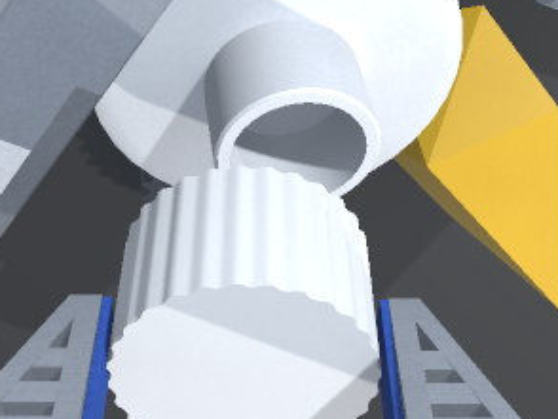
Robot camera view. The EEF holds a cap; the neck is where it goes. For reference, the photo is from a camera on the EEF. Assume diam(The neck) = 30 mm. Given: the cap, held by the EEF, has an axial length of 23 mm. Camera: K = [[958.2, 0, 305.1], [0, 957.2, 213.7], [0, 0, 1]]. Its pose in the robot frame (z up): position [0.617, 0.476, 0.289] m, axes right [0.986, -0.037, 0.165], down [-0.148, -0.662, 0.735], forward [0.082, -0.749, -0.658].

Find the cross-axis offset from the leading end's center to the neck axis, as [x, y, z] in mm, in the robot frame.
[12.1, -7.5, 0.0]
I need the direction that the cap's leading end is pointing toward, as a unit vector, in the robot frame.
[0.13, -0.12, -0.98]
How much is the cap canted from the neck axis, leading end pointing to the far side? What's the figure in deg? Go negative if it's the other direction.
8
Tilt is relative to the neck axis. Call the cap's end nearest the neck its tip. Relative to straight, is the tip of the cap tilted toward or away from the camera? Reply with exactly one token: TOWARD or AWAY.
AWAY
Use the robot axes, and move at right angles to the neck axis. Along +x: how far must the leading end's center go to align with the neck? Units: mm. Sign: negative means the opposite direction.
12.1
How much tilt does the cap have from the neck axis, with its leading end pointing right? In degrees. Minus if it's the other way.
7
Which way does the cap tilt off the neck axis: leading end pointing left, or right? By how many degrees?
right, 7°
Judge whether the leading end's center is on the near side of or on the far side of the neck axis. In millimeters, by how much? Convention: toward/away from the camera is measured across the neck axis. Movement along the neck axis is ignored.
near side, 8.4 mm
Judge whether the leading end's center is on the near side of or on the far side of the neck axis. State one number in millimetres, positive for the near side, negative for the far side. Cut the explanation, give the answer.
8.4
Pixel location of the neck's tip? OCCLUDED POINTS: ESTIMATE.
(298, 155)
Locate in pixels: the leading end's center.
(247, 259)
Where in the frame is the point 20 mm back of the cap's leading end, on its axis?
(245, 362)
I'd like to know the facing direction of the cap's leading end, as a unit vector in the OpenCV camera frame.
[-0.03, -0.66, 0.75]
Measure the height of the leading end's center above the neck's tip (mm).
27.9 mm
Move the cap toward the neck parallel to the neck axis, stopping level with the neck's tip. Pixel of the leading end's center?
(226, 134)
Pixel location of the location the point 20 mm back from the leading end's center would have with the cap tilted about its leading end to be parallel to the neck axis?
(265, 371)
